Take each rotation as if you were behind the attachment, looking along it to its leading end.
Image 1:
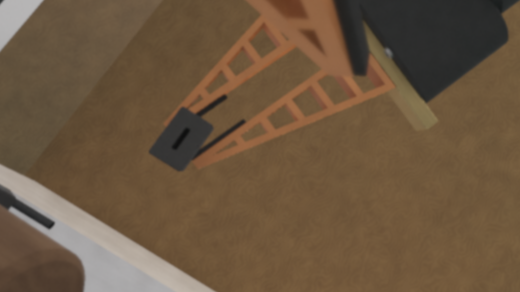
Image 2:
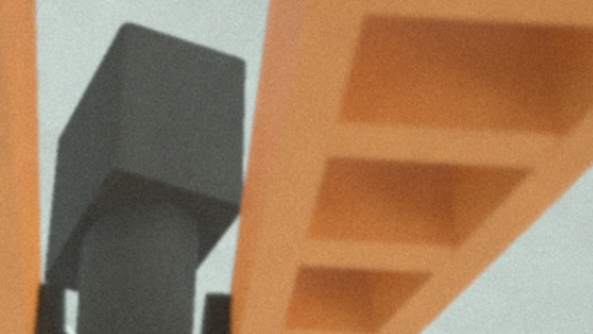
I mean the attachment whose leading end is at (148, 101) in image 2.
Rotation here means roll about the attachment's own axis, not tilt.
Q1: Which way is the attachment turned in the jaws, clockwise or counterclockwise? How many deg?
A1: 20 degrees clockwise
